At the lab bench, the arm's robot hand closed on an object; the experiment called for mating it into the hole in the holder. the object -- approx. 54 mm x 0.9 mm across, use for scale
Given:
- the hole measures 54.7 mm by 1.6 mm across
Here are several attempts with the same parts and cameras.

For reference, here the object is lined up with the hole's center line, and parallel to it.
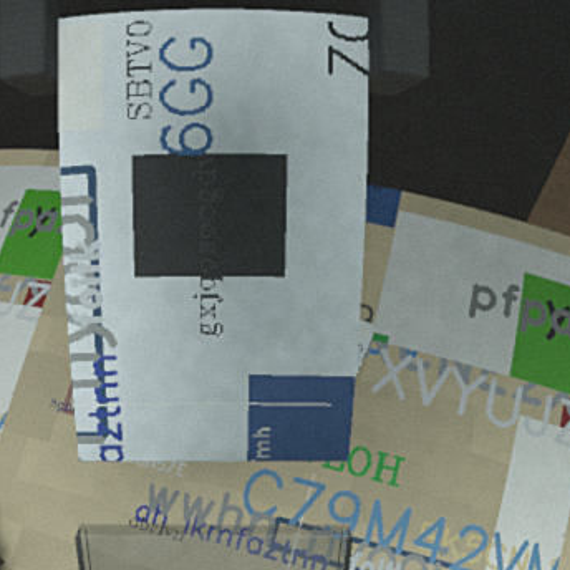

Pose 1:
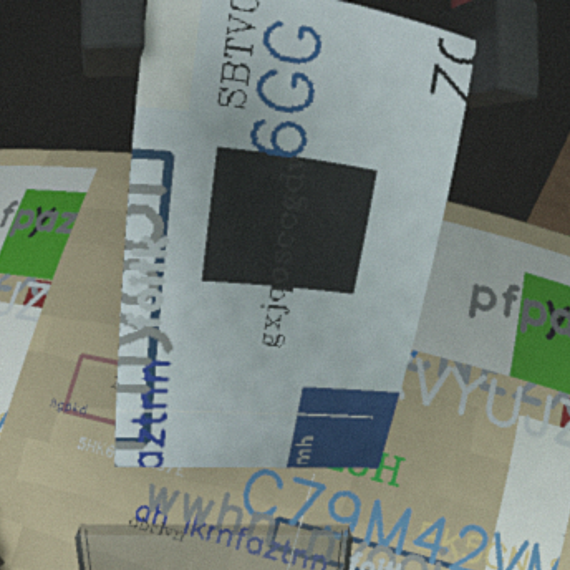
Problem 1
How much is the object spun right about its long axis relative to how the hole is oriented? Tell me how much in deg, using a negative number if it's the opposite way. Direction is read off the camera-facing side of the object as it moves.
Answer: 10.4
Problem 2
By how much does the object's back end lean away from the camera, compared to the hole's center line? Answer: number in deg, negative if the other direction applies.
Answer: -7.4
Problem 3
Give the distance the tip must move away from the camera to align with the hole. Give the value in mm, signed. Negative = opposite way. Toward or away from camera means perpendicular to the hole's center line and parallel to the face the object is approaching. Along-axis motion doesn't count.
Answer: 2.0
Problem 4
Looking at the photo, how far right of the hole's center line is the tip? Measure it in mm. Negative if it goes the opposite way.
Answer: 7.9
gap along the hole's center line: 15.5 mm

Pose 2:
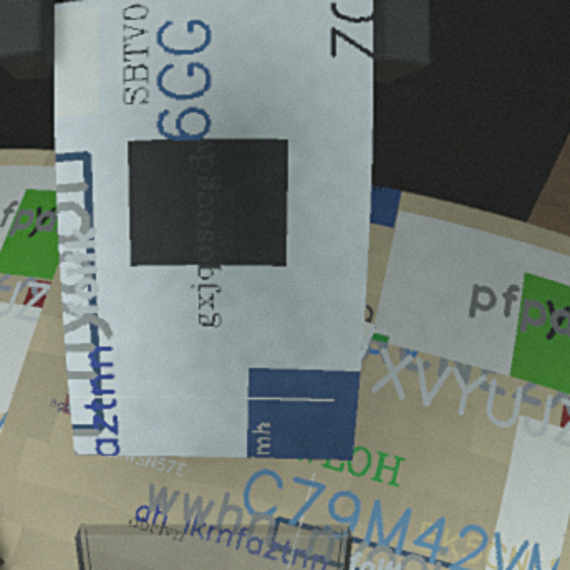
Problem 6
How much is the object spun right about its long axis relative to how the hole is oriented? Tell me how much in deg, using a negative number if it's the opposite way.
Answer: -2.9
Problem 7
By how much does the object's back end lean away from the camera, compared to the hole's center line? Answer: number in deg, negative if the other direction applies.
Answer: 0.0
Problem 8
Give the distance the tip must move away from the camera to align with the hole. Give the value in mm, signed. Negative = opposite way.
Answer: 3.4
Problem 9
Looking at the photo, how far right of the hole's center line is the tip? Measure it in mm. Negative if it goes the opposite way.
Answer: -0.3
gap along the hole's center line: 18.1 mm

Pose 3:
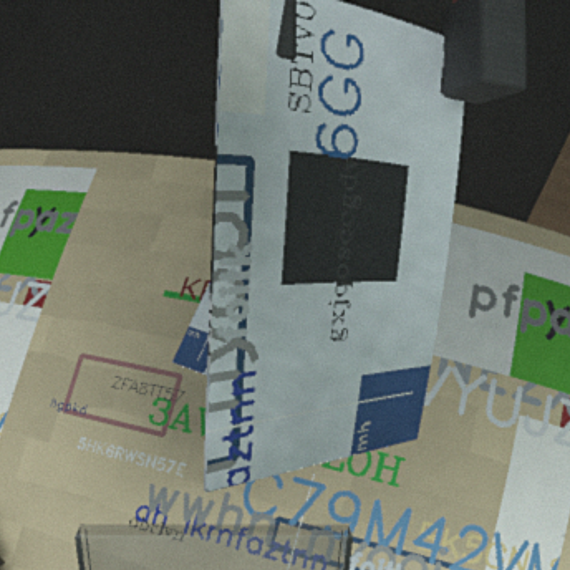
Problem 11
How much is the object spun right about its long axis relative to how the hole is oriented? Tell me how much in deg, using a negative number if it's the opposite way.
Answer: 29.6
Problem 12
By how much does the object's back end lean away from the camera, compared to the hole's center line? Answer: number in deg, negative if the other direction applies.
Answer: -3.6
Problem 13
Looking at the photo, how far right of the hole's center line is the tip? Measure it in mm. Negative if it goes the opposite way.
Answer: 21.9
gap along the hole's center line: 15.7 mm

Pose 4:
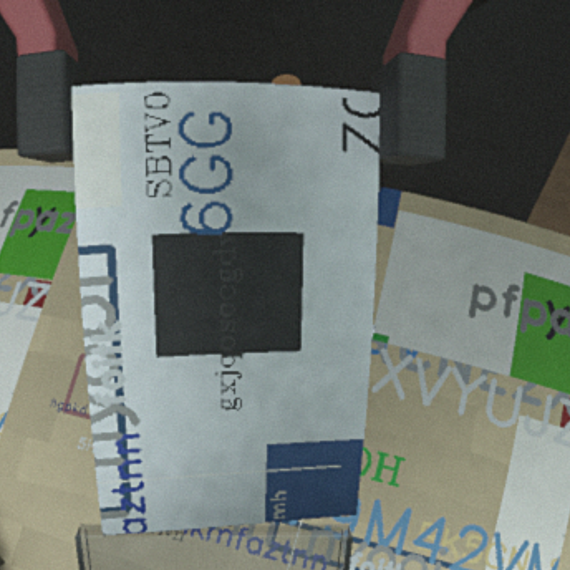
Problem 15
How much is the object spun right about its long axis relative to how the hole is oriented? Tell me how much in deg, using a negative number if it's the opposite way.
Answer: 8.2
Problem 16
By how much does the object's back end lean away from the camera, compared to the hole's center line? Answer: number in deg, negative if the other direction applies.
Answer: 0.0
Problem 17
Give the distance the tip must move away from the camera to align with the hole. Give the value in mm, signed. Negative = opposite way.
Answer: 0.5
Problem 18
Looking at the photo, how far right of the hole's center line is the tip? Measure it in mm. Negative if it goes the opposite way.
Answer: 4.0
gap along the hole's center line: 1.5 mm

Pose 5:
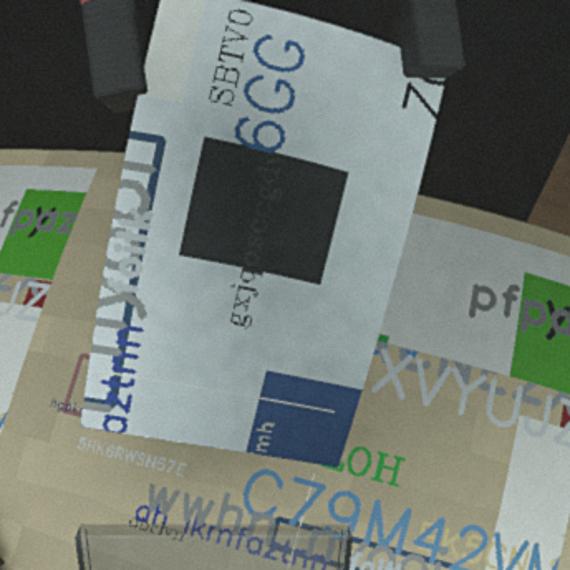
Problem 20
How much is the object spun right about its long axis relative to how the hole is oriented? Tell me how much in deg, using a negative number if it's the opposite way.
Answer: 5.7
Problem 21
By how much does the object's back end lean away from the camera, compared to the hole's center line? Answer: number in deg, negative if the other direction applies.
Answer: 0.0
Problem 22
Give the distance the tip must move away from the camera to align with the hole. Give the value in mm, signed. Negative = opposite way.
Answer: -3.1
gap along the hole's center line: 17.4 mm

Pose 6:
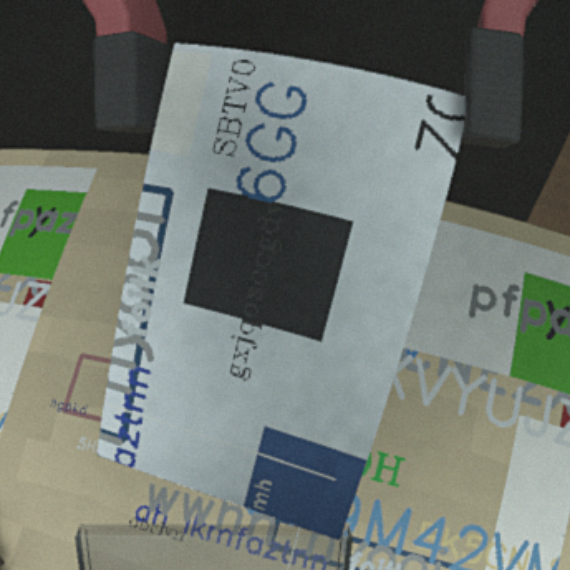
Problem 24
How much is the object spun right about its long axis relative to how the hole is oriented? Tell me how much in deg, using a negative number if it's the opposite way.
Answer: -19.0
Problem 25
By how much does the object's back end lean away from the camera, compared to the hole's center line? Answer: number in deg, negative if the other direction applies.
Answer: 0.1
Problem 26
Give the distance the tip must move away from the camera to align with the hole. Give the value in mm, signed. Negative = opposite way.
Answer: 0.3
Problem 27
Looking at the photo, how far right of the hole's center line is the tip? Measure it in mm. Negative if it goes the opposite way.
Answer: -0.1
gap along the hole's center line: 8.1 mm

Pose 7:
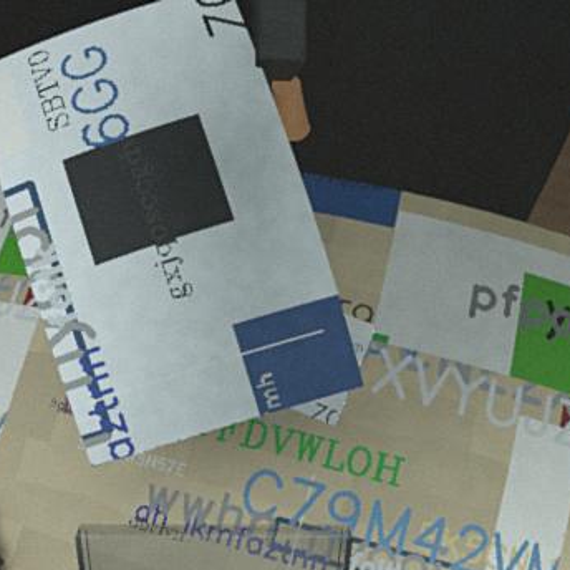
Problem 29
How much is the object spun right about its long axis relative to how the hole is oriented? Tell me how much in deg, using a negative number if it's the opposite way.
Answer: 0.0
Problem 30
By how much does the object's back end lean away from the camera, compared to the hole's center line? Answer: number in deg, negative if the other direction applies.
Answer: 12.3
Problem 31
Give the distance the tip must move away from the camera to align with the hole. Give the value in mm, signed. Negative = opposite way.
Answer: 3.6
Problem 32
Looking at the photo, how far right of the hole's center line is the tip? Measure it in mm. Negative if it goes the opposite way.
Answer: 2.4
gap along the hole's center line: 24.4 mm
